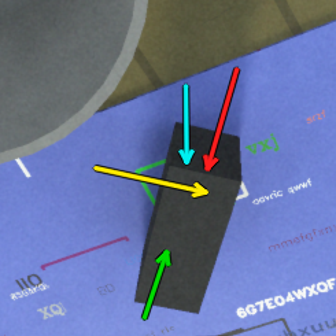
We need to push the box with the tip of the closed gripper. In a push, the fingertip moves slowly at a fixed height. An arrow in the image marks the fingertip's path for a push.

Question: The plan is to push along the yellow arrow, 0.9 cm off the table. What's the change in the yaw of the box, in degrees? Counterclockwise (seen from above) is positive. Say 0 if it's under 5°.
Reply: -36
